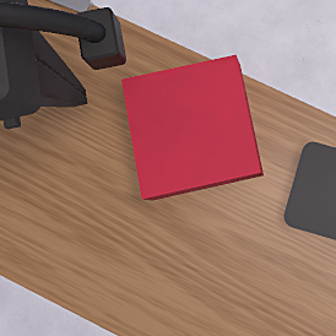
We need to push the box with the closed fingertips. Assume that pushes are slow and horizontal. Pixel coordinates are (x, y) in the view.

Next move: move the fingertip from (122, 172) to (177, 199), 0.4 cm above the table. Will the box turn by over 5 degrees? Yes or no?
Yes
